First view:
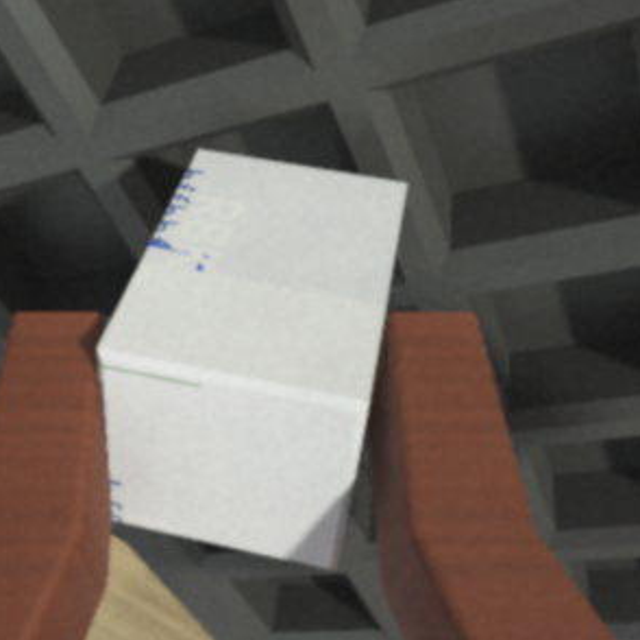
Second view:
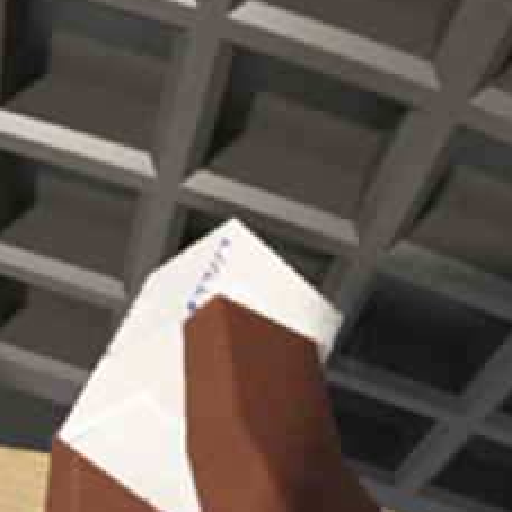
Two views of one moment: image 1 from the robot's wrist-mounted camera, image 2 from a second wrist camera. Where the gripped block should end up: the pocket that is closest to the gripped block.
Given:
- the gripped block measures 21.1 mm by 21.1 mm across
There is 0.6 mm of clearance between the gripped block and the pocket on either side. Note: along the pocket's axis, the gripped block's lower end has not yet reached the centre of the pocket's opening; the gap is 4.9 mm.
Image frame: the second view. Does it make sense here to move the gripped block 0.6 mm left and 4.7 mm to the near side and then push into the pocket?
No. That move goes the wrong way. Tilt the gripped block's tail end 7.6° right, pivoting on its leading end. Twist it 25.5° counterclockwise, as seen from its tail end. Shift the gripped block 0.6 mm left and 4.7 mm to the far side. Then push it straight in.
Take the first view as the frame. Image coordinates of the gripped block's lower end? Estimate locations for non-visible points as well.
(293, 247)
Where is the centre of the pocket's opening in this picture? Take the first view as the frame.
(259, 223)
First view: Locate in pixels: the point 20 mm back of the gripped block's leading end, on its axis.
(253, 374)
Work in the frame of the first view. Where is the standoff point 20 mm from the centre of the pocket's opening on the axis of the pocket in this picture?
(227, 359)
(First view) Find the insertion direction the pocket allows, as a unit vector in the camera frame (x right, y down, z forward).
[0.18, -0.71, 0.68]
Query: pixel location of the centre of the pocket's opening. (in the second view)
(242, 285)
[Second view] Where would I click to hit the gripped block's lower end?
(244, 292)
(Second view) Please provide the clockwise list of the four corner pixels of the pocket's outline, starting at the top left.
(186, 214), (334, 264), (291, 348), (160, 304)
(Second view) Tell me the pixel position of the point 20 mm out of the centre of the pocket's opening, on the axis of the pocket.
(211, 391)
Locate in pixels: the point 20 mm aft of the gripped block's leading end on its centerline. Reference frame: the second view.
(193, 397)
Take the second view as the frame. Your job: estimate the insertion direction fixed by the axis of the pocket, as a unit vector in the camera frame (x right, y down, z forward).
[0.27, -0.83, 0.49]
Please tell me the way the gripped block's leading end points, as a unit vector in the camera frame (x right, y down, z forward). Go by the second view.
[0.39, -0.78, 0.48]
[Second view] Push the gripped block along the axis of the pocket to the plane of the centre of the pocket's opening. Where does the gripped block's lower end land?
(252, 267)
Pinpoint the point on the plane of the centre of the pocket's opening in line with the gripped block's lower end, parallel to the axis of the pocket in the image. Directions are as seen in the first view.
(299, 217)
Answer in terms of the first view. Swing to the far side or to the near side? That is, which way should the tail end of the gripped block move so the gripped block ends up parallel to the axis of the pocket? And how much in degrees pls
6.4° to the far side
